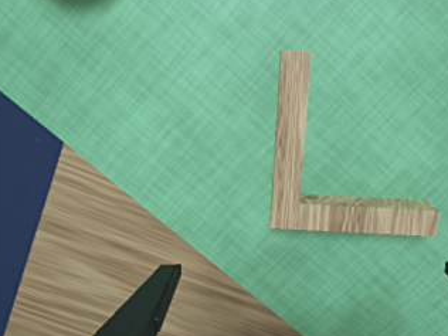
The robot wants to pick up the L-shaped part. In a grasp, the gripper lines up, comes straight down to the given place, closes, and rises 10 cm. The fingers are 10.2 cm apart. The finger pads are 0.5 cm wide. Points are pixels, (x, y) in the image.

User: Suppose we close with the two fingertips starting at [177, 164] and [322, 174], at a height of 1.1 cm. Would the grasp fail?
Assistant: No.
